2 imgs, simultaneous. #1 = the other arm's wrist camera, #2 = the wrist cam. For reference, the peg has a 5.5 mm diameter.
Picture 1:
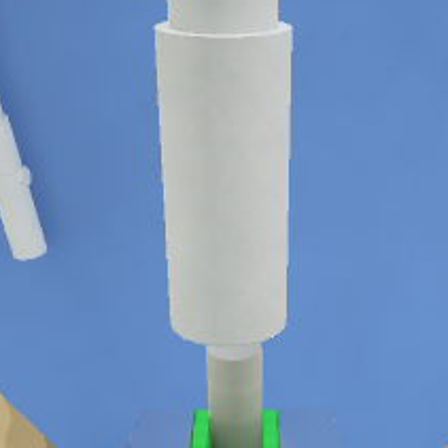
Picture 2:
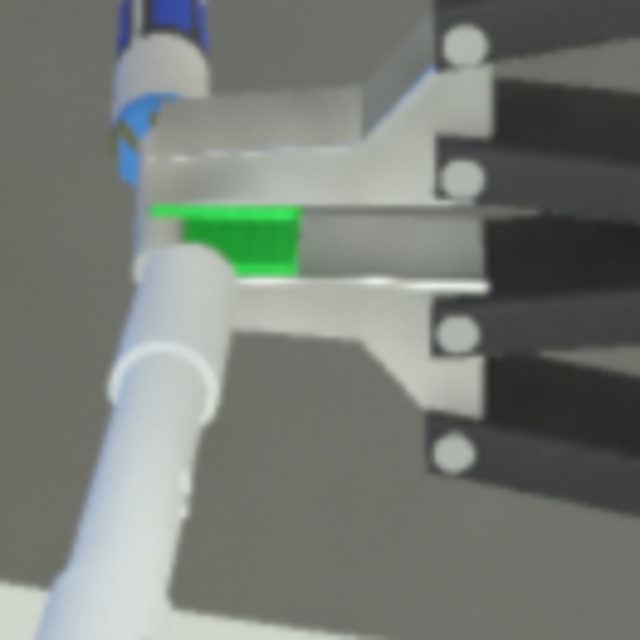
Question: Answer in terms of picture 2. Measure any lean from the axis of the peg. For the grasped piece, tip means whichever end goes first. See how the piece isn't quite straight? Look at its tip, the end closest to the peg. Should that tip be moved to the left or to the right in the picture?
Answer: Left
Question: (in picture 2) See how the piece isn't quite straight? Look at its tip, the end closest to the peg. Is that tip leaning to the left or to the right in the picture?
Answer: Right
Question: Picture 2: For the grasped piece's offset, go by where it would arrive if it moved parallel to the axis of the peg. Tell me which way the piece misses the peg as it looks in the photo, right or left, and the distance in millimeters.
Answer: Right, 3.3 millimeters
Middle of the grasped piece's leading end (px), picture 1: (228, 324)
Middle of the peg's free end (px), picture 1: (233, 345)
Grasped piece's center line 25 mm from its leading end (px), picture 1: (223, 17)
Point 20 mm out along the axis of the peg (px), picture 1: (226, 135)
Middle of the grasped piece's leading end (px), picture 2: (189, 288)
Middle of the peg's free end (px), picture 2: (158, 271)
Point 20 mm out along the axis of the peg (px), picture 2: (156, 353)
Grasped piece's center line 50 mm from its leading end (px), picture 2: (131, 523)
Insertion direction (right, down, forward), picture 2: [0.06, -0.46, 0.88]
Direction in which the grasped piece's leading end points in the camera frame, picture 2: [0.16, -0.45, 0.88]
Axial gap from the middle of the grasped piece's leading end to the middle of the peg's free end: 4.2 mm
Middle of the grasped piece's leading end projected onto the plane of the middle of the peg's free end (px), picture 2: (188, 272)
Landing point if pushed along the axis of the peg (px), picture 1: (229, 363)
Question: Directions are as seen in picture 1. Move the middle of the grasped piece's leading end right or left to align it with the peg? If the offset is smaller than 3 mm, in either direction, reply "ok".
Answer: ok
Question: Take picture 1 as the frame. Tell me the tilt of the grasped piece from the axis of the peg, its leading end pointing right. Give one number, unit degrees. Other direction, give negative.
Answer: -1.0
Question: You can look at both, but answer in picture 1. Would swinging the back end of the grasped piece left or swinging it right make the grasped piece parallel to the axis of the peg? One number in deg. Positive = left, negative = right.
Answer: 1.0
